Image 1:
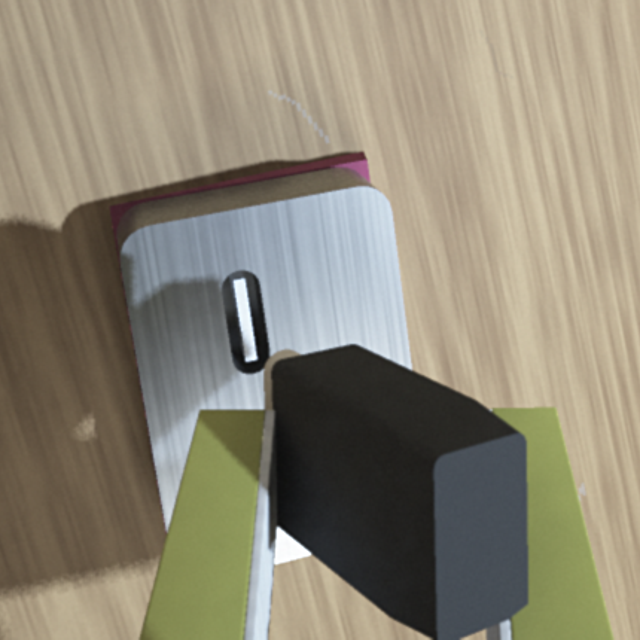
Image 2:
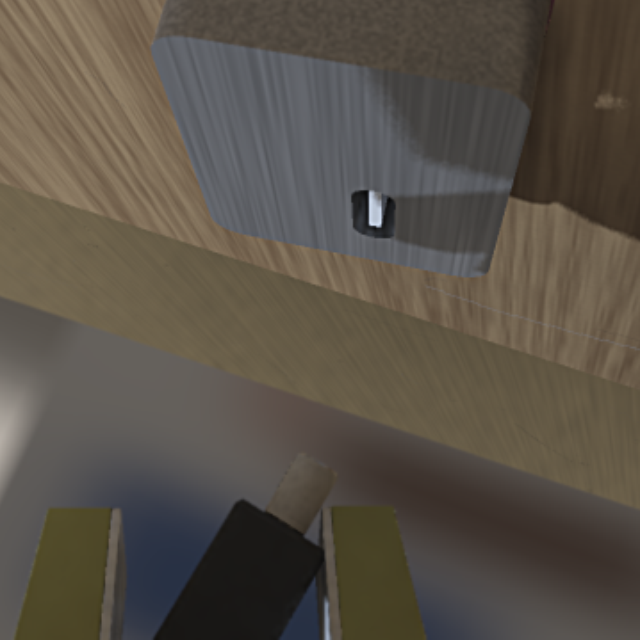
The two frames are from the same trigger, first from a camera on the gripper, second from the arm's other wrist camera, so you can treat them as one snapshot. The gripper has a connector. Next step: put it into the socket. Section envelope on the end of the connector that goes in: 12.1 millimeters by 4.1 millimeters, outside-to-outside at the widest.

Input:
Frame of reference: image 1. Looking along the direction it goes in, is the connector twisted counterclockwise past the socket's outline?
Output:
No.
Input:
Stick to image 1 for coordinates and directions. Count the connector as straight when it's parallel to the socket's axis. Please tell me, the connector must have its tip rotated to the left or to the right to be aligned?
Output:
To the right.
